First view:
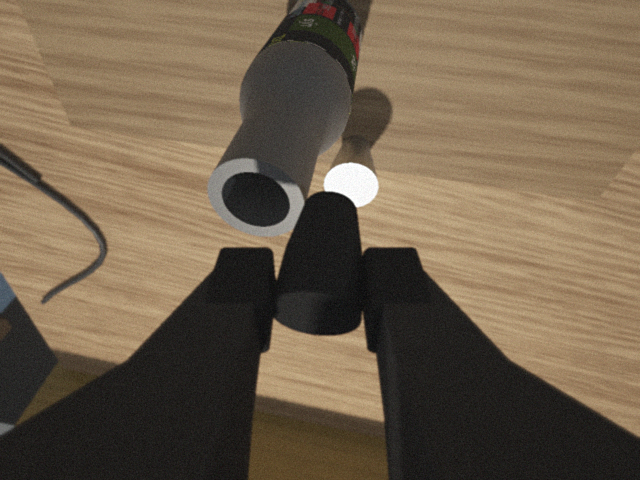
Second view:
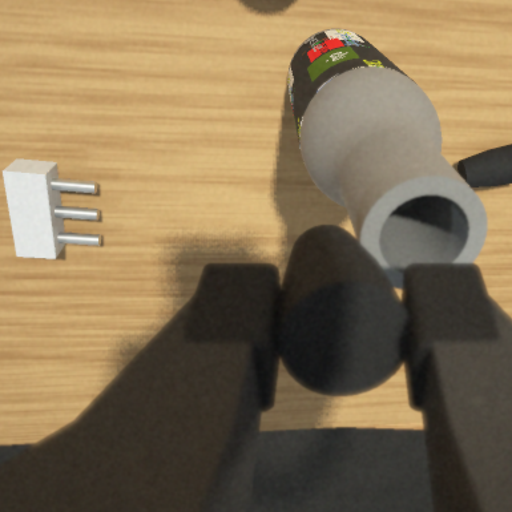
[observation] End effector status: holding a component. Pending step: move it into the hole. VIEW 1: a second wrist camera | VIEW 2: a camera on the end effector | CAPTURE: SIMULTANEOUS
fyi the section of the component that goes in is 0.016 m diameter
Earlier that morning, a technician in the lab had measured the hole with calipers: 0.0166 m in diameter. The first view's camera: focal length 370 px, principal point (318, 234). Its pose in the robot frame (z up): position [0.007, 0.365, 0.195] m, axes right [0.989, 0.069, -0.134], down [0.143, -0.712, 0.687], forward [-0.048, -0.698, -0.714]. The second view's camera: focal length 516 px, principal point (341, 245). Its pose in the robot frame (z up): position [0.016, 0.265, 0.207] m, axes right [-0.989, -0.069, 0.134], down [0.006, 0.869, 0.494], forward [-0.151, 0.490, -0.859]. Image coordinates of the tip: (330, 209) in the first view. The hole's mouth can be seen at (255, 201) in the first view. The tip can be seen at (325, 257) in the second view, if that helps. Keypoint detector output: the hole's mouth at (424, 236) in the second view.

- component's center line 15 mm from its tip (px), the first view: (322, 264)
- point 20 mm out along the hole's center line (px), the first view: (230, 263)
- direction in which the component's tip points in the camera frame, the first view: [0.13, -0.77, 0.62]
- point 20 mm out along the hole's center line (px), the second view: (461, 302)
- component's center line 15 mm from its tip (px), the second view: (335, 298)
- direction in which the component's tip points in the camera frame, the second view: [-0.13, -0.38, 0.92]
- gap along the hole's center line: 2.4 mm
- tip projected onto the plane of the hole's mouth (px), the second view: (324, 250)
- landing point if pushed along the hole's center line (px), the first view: (331, 203)
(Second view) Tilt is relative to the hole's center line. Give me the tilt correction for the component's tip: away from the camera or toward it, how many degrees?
Toward the camera, 7°
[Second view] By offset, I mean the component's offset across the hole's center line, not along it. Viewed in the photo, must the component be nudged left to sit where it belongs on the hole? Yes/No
No
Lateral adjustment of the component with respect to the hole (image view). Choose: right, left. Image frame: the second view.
Right
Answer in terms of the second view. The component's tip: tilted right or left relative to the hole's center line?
left
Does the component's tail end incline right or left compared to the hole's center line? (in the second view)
right
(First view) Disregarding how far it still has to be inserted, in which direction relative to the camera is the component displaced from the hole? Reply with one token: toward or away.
toward
